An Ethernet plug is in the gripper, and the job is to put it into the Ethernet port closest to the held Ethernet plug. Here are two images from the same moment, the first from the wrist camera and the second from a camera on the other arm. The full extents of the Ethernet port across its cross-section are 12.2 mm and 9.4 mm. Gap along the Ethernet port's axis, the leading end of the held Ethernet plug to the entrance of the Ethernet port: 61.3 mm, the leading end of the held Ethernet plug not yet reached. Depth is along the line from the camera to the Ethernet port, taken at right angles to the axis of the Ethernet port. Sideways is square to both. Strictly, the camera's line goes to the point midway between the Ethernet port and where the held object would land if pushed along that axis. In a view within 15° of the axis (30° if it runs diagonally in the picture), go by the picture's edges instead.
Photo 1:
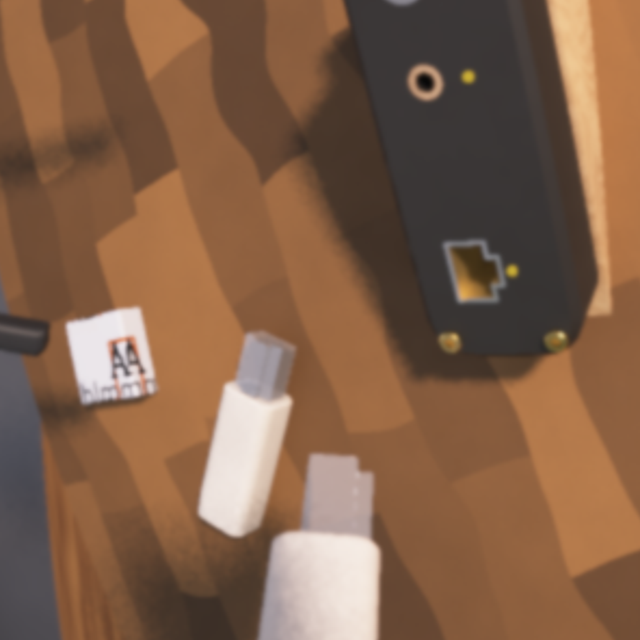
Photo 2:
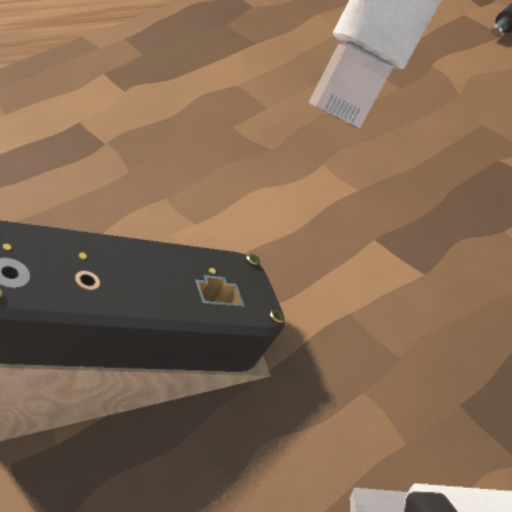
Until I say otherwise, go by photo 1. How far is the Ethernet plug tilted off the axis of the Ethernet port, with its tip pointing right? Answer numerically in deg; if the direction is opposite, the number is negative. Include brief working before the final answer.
Tip at [334, 480]
20 mm back along its center line: [323, 597]
If it were straight, that would be at [265, 579]
The difference has a component of 57.6 px right
At about 7.96 px/mm, that's 57.6 / 7.96 = 7.2 mm
Its tail end leans asin(7.2 / 20) = 21° that way, so its tip points left
=> -21
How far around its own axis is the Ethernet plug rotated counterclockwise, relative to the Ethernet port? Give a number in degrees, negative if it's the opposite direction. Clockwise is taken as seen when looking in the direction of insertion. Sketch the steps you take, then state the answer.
Across its tip, its midline runs from [303, 478] to [365, 482]
Matched to the Ethernet port, that would run from [305, 484] to [363, 475]
So it's rolled about 19° clockwise
=> -19
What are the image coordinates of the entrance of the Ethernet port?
[471, 272]
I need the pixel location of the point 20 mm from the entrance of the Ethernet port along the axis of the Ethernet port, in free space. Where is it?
[436, 326]
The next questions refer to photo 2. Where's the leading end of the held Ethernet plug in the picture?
[333, 116]
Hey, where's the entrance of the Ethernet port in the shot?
[220, 293]
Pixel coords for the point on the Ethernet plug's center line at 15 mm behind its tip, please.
[366, 52]
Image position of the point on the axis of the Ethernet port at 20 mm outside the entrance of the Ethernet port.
[251, 243]
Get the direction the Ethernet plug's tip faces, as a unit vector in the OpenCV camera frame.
[-0.43, 0.84, 0.33]
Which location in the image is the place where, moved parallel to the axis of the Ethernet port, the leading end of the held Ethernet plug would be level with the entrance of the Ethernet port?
[220, 293]
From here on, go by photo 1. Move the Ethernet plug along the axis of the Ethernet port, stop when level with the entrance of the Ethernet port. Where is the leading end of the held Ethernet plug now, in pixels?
[471, 272]
